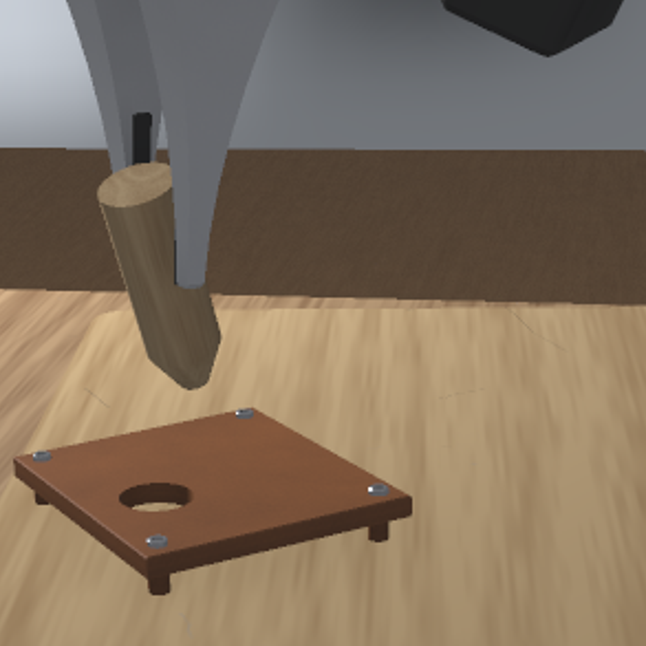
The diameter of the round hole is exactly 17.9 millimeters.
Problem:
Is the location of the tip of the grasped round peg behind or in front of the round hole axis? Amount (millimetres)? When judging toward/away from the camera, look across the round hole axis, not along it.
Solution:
behind, 5 mm

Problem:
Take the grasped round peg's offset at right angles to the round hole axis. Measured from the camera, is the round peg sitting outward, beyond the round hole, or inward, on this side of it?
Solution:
Outward

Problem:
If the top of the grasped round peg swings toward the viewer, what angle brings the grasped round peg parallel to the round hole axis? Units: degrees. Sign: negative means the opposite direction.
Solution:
-16

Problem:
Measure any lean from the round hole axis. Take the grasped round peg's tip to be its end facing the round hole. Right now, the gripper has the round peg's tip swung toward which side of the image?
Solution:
Right
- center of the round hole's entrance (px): x=156, y=496
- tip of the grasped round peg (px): x=194, y=380
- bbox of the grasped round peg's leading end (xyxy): [180, 371, 209, 389]
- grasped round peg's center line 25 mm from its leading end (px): x=168, y=292
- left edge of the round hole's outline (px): x=118, y=498
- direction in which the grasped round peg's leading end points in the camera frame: [0.28, 0.76, 0.59]
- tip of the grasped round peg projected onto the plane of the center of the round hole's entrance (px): x=198, y=487
